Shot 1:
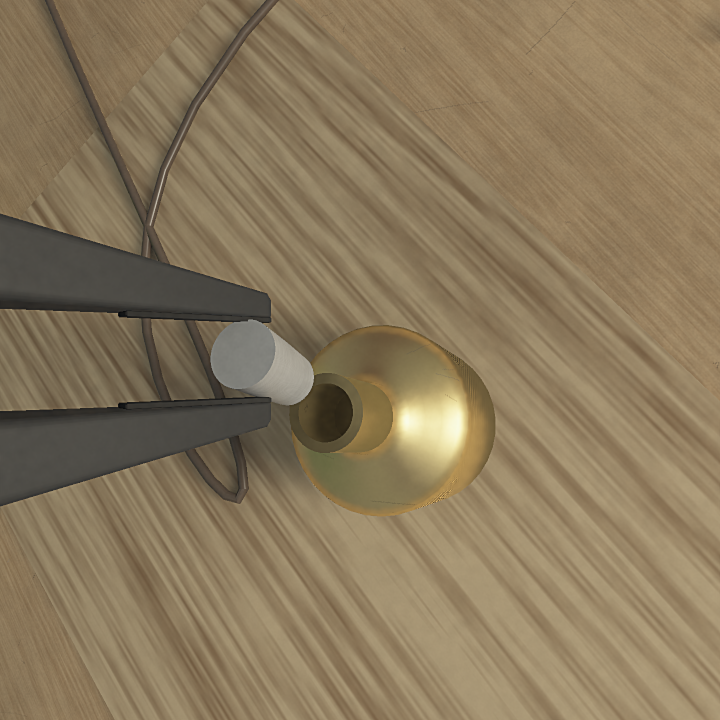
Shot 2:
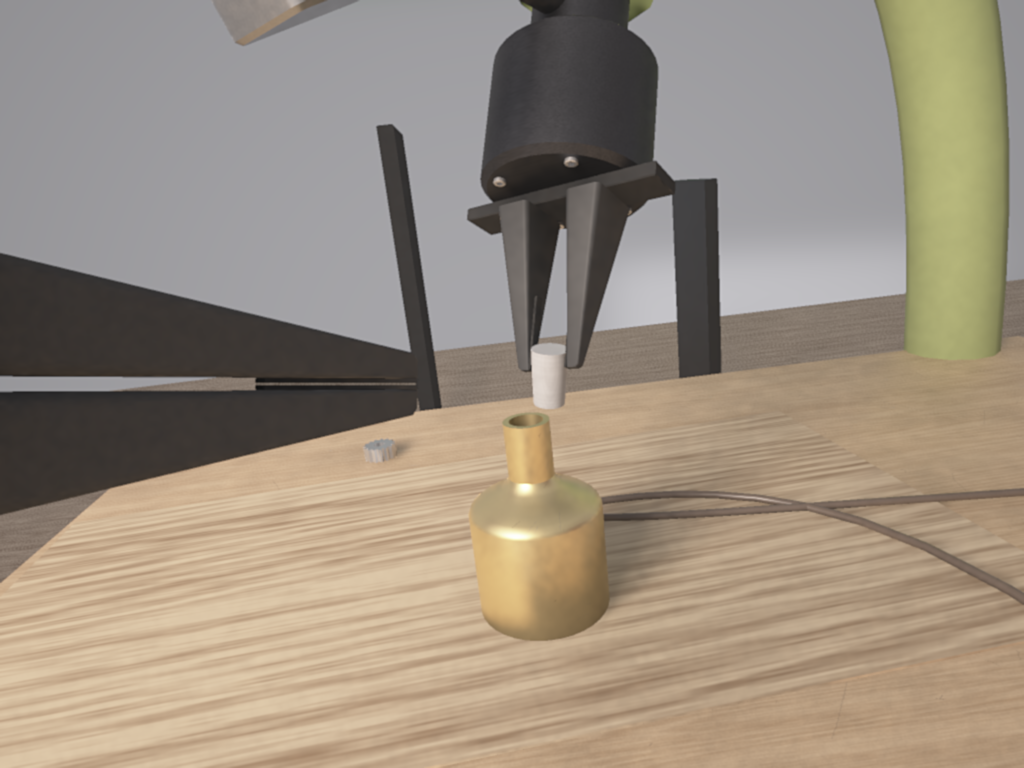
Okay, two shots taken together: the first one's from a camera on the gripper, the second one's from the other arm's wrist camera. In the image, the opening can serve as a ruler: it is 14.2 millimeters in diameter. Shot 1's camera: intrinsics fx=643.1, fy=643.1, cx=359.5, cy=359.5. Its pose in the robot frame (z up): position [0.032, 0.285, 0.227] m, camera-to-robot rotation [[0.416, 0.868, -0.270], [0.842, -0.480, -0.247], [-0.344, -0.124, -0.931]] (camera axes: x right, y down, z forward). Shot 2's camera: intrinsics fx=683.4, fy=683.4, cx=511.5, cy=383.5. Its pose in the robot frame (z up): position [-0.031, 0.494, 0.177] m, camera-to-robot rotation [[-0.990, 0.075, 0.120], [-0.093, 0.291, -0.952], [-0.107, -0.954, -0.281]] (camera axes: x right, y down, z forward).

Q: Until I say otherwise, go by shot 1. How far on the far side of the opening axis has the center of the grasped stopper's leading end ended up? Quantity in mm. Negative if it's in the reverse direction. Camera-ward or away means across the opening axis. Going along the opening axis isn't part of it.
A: 8.2
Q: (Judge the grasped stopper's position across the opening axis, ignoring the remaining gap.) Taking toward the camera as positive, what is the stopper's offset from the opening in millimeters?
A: -8.2 mm
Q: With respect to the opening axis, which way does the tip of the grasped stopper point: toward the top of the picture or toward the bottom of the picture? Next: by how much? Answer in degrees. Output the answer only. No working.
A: 8° down
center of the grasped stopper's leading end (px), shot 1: (289, 379)
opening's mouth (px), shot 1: (325, 412)
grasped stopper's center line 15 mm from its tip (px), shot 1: (260, 363)
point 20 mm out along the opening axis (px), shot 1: (288, 408)
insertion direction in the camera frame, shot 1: [0.34, 0.12, 0.93]
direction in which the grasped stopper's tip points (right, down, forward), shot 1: [0.32, 0.25, 0.91]
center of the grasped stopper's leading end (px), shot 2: (549, 402)
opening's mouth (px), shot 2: (525, 420)
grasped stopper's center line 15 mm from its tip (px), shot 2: (549, 368)
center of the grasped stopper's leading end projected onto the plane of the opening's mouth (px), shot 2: (550, 416)
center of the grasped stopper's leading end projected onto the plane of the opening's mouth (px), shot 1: (299, 381)
